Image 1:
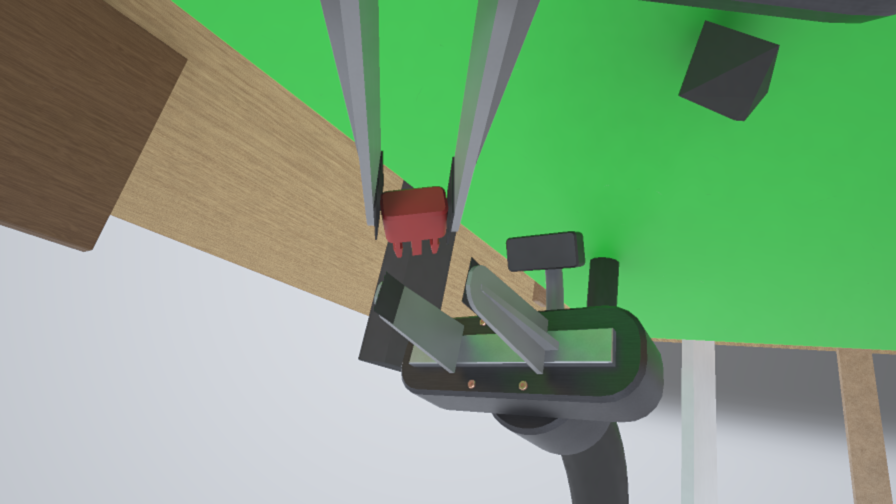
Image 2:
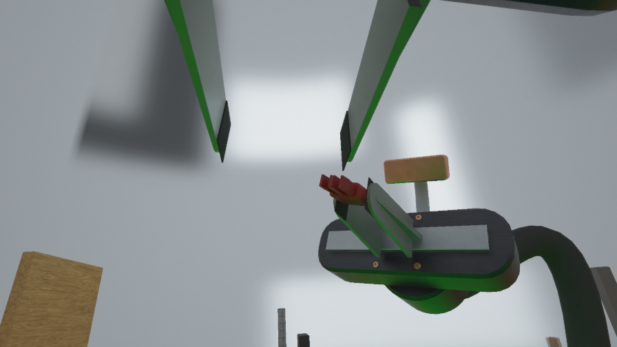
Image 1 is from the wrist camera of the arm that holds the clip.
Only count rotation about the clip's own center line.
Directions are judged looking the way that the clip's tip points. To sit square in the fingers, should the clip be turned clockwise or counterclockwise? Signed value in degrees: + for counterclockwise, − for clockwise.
-10
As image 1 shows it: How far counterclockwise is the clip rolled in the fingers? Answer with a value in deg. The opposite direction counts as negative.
10
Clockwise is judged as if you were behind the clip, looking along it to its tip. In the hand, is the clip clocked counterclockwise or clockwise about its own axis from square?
Counterclockwise
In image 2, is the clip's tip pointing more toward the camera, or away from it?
Toward
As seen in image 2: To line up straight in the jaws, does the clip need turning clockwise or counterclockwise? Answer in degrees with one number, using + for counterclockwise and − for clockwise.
10
